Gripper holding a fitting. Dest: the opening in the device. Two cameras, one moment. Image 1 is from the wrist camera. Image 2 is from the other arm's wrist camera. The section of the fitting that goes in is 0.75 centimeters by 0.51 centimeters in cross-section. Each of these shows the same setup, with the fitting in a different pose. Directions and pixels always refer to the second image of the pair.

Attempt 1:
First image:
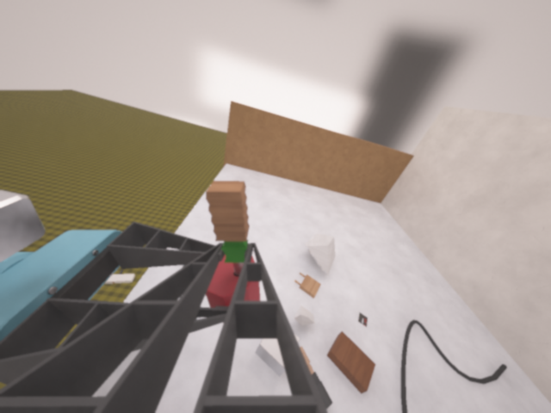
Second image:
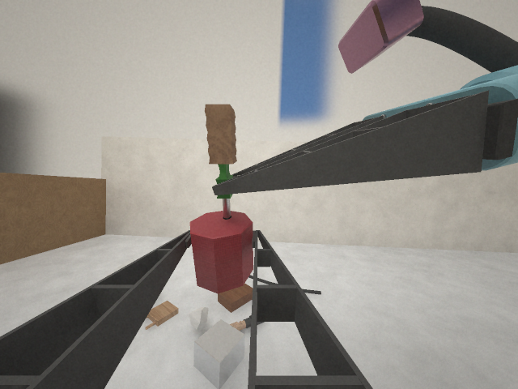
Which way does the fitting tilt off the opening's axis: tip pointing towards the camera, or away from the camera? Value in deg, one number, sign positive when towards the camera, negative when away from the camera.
0

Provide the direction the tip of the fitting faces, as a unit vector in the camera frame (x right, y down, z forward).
[0.00, 0.96, 0.28]

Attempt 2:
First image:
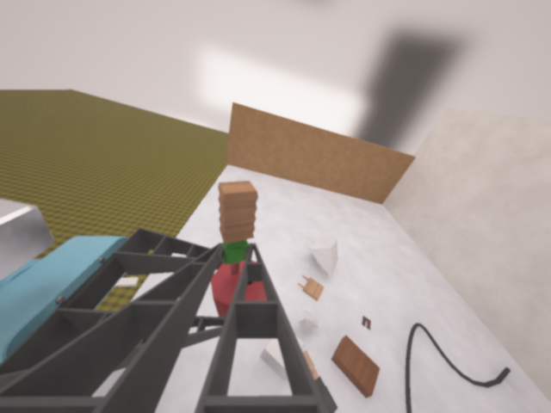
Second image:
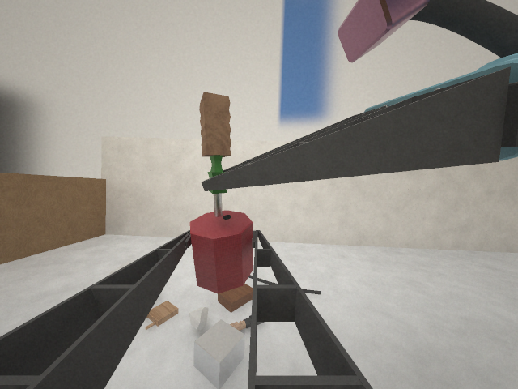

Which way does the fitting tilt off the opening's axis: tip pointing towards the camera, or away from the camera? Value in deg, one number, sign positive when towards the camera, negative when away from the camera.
+8

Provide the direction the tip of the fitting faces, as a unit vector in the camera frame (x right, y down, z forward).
[0.00, 0.99, 0.15]

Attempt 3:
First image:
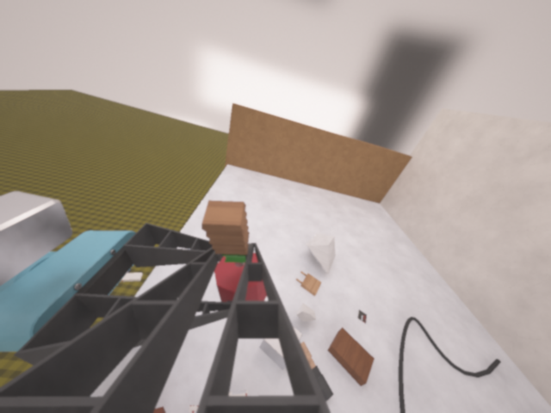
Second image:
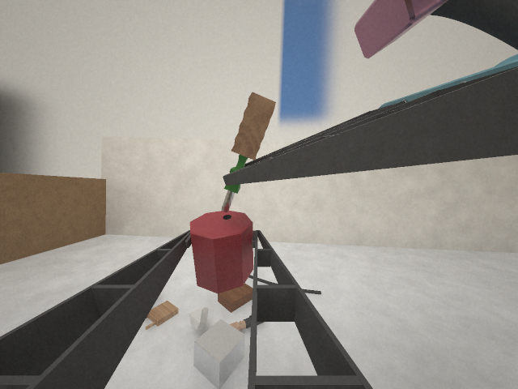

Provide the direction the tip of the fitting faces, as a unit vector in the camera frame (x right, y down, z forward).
[-0.36, 0.91, 0.22]

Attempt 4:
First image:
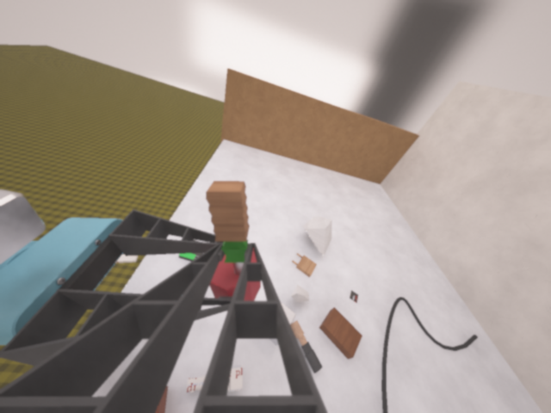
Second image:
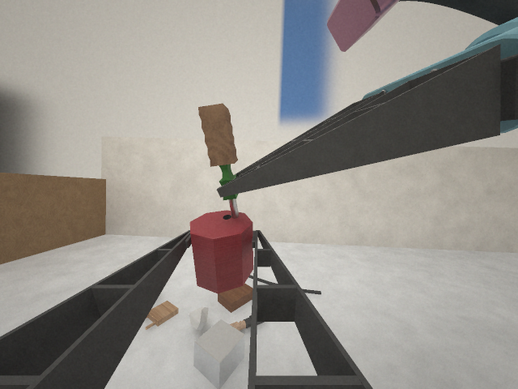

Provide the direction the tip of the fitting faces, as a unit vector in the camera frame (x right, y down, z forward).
[0.13, 0.94, 0.30]
